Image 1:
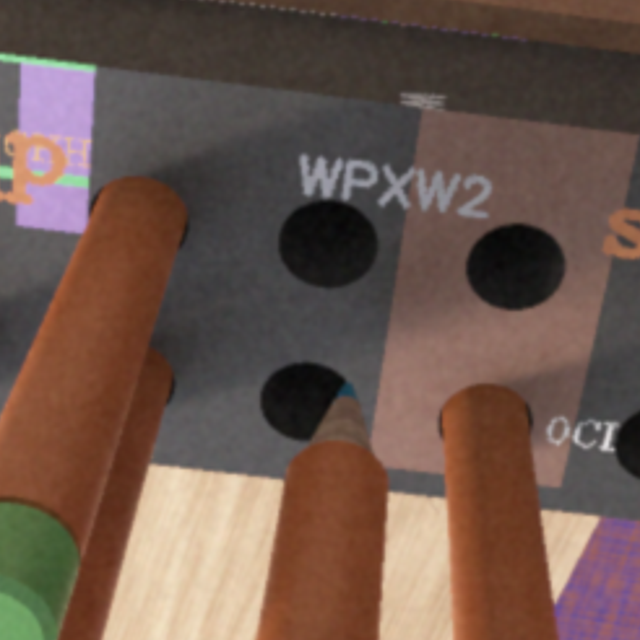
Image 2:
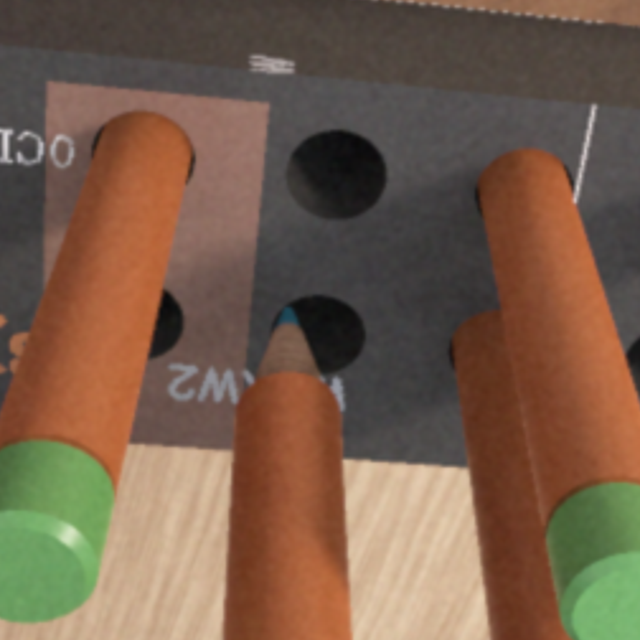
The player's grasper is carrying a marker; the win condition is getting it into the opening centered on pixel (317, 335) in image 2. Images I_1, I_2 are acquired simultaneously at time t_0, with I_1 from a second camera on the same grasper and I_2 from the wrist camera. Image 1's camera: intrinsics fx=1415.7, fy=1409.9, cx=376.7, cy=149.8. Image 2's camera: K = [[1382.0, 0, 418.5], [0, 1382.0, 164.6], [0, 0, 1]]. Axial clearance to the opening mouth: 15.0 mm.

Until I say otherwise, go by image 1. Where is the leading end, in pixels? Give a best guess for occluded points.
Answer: [349, 386]
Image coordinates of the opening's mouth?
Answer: [328, 244]
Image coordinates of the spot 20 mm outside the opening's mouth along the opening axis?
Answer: [320, 316]
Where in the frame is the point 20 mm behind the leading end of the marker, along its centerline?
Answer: [338, 472]
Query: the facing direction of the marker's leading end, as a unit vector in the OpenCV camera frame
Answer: [0.05, -0.38, 0.92]
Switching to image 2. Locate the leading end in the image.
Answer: [288, 311]
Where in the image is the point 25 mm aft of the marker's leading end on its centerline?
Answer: [287, 428]
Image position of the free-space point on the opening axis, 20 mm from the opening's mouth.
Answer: [315, 416]
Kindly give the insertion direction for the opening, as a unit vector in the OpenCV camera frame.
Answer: [-0.05, -0.45, 0.89]
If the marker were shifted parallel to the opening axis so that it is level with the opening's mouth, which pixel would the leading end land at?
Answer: [291, 255]
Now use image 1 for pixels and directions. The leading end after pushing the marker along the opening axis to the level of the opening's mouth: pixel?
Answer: [352, 329]
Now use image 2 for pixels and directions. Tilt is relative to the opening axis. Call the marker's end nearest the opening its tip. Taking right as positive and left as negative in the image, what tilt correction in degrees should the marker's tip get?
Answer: 2°
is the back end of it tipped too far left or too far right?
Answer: right
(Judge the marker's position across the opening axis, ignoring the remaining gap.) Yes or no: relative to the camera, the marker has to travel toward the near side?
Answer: No
